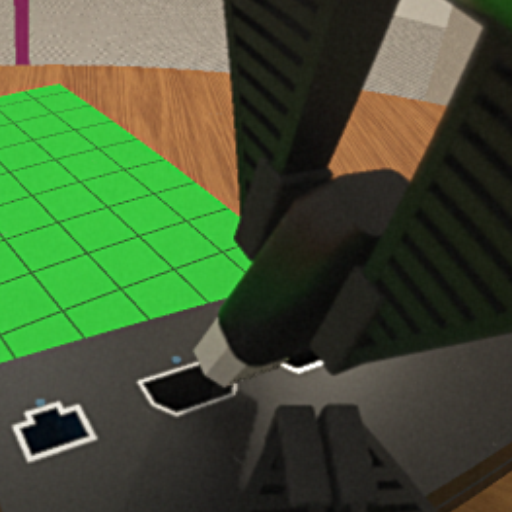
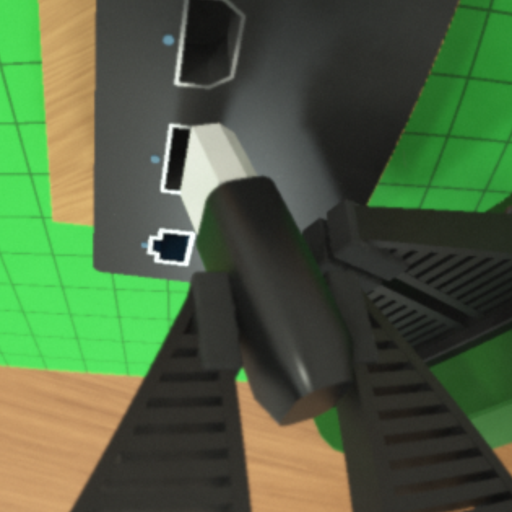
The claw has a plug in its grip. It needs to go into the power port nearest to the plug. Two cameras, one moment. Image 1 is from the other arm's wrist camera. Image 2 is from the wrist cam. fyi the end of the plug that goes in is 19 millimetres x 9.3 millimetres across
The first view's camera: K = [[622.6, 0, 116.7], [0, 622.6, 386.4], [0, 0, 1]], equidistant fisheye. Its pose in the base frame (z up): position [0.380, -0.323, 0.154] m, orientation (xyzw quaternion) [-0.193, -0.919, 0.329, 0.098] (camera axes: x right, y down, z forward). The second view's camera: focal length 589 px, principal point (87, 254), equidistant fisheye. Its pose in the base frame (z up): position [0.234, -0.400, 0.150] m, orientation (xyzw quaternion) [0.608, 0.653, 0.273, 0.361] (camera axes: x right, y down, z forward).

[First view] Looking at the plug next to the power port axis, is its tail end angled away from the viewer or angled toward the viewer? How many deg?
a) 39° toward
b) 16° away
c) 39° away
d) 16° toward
d
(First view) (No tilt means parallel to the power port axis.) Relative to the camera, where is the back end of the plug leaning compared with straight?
Toward the camera
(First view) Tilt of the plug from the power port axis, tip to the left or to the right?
left
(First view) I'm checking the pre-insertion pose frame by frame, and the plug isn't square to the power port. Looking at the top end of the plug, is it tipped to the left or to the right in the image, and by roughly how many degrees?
To the right, about 13°
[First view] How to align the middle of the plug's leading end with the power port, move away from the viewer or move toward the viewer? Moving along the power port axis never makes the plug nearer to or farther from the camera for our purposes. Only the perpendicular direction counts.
toward
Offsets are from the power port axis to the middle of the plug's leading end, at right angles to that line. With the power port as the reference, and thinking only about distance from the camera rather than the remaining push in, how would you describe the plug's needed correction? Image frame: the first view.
Closer to the camera
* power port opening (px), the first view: (193, 386)
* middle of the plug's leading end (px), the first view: (241, 358)
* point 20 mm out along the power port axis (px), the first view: (208, 317)
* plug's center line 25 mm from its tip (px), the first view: (294, 300)
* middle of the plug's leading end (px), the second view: (206, 158)
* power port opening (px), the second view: (189, 162)
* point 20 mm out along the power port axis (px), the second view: (187, 232)
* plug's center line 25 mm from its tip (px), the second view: (252, 256)
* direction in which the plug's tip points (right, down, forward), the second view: [-0.21, -0.79, 0.58]
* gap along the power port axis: 7.6 mm
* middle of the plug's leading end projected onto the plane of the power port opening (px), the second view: (206, 133)
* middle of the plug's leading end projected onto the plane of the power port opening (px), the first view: (234, 382)
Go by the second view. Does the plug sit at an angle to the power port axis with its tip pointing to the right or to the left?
left
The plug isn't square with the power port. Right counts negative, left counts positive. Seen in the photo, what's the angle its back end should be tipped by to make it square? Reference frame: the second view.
20°
